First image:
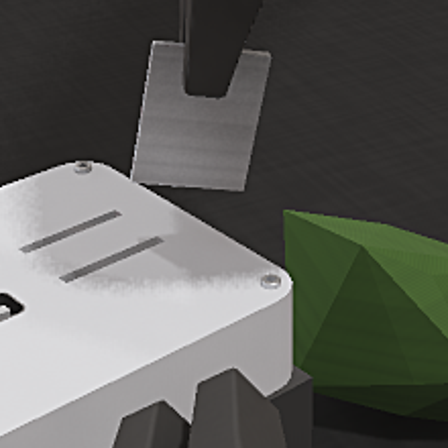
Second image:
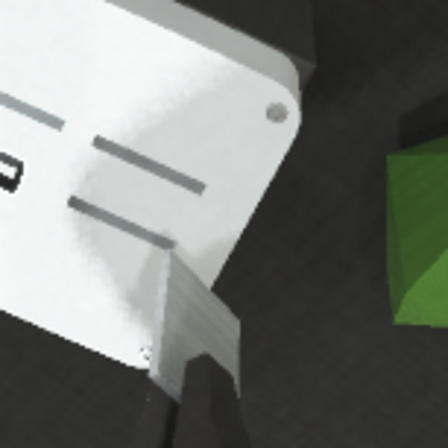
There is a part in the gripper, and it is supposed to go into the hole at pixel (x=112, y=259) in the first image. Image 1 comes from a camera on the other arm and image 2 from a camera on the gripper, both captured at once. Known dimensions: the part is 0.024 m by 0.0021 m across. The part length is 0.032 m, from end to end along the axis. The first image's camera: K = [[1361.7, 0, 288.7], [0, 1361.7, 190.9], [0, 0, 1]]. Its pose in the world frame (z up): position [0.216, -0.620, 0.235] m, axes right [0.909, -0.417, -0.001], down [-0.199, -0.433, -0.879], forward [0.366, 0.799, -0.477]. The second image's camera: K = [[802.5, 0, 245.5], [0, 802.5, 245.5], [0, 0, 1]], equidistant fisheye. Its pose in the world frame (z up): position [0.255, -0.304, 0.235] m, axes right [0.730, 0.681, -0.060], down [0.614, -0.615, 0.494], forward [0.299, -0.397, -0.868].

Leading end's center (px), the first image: (187, 184)
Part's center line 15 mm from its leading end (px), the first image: (198, 122)
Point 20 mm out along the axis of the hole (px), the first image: (106, 173)
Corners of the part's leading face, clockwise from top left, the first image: (130, 178), (241, 186), (243, 191), (131, 183)
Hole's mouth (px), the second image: (121, 224)
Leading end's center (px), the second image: (202, 287)
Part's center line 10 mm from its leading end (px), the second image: (200, 322)
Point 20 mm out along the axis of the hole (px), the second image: (101, 273)
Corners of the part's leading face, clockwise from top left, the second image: (162, 252), (170, 247), (239, 319), (231, 323)
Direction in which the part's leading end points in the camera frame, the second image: [0.00, -0.65, 0.76]
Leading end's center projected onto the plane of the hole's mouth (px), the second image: (207, 261)
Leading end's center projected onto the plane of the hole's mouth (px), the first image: (189, 226)

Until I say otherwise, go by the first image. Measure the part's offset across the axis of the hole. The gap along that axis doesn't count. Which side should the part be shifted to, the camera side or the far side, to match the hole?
The camera side, 11.6 mm.

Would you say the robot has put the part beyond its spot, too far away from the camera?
Yes

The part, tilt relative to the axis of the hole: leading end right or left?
Left

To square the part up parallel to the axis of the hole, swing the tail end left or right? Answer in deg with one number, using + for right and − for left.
-11

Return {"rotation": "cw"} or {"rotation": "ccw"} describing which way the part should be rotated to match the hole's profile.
{"rotation": "ccw"}

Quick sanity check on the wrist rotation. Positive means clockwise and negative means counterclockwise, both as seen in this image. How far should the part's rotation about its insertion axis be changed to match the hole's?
-31°

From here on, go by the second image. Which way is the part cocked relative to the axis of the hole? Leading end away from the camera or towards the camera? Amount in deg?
9 degrees towards

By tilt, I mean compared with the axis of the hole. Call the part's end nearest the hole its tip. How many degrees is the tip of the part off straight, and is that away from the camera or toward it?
9°, toward the camera

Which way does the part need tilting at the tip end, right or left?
Right
